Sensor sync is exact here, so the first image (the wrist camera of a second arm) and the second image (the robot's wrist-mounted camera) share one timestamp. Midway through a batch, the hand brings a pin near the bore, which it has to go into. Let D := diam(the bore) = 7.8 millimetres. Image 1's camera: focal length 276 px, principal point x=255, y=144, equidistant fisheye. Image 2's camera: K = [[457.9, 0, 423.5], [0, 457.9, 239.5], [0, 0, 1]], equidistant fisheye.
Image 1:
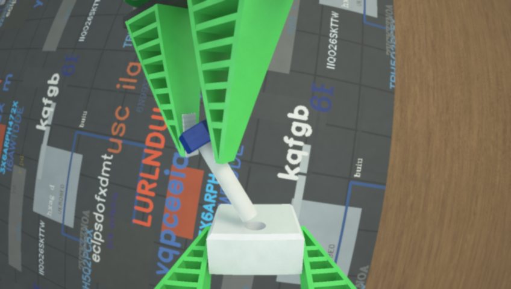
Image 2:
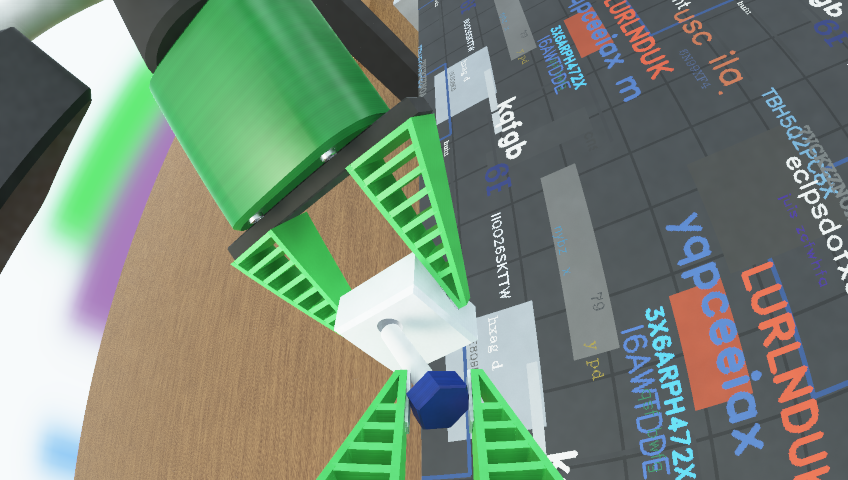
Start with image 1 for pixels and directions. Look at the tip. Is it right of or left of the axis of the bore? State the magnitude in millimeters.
left, 2 mm
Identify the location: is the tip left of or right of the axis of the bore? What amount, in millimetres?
left, 2 mm
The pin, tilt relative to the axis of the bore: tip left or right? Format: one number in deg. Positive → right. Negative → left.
+30
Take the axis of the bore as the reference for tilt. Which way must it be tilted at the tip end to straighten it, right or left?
left
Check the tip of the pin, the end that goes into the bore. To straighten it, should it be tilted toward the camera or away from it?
Away from it
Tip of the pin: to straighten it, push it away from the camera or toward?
Away
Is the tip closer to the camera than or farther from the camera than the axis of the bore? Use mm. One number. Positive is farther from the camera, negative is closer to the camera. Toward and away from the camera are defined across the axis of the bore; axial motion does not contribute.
-1
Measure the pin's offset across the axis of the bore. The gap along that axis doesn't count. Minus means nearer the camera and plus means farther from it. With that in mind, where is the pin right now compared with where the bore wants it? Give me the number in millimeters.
-1 mm
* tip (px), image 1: x=249, y=216
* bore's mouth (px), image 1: x=255, y=225
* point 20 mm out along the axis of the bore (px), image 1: x=255, y=172
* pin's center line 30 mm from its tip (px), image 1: x=205, y=142
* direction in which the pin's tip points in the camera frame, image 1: [0.50, 0.86, 0.08]
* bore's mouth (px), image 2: x=389, y=326
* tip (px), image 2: x=390, y=332
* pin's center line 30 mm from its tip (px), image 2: x=433, y=393
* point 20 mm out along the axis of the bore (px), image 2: x=385, y=381
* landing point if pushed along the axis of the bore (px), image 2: x=391, y=322
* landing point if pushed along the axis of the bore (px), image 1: x=250, y=227
